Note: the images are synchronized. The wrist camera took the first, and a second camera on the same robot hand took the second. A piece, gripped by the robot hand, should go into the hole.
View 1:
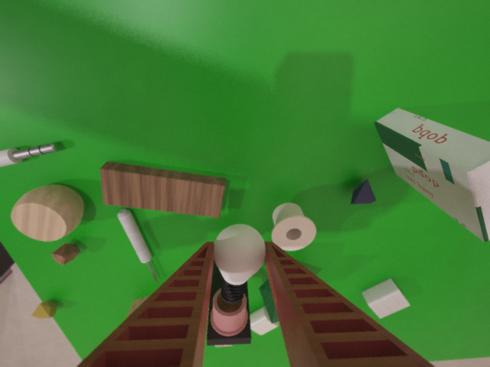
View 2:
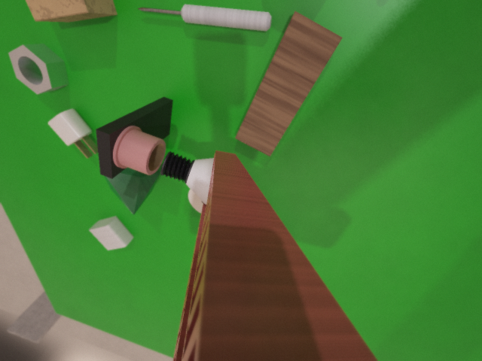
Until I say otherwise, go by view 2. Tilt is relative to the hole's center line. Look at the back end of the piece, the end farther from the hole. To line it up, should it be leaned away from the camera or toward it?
Toward it

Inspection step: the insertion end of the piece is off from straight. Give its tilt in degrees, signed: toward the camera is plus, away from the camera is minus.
11°

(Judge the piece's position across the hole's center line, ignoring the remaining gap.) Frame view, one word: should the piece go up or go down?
up
